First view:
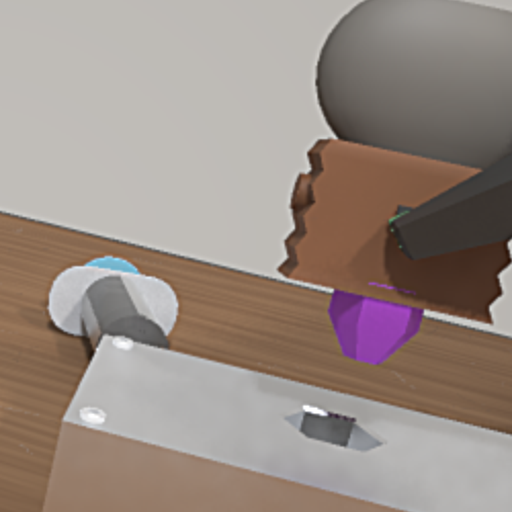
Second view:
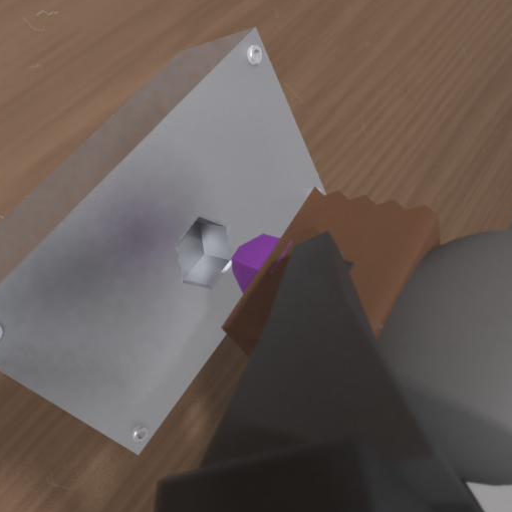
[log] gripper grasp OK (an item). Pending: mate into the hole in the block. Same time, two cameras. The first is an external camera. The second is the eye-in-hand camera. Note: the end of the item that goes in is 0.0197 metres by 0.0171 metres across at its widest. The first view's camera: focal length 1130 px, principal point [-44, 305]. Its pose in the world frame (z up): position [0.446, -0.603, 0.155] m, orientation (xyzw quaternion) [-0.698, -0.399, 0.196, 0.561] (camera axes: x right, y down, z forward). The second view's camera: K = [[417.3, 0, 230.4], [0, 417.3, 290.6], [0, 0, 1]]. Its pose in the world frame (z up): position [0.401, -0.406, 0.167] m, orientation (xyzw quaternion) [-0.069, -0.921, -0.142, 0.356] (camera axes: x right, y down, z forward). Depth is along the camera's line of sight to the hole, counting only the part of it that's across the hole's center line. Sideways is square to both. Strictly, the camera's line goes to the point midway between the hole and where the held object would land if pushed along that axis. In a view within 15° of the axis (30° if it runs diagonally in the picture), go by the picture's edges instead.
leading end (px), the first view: [362, 359]
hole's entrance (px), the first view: [333, 427]
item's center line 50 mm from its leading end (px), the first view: [424, 135]
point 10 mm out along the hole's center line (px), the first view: [345, 387]
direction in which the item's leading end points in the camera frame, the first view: [-0.21, 0.96, 0.16]
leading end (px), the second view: [240, 259]
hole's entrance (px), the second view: [206, 253]
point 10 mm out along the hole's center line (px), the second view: [228, 258]
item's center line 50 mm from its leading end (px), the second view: [425, 322]
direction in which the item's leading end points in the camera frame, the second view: [-0.73, -0.30, 0.61]
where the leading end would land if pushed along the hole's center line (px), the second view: [199, 250]
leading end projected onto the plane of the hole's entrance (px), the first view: [340, 433]

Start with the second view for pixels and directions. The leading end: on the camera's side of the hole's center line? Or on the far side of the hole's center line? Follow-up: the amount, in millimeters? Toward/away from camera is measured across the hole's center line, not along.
camera's side, 3 mm

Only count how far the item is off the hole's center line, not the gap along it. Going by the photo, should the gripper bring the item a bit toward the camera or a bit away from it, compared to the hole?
A bit away from the camera, 3 mm.

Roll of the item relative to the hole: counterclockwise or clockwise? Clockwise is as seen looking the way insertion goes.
counterclockwise

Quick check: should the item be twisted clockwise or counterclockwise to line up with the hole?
clockwise

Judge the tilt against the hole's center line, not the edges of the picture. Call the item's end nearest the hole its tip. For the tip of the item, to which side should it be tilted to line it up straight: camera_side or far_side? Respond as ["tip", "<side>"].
["tip", "far_side"]

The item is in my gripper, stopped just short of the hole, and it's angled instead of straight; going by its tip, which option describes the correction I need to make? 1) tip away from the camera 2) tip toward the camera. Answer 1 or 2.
1

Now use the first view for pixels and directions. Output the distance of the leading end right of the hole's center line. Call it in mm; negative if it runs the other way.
2

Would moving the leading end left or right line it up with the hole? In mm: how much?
left, 2 mm
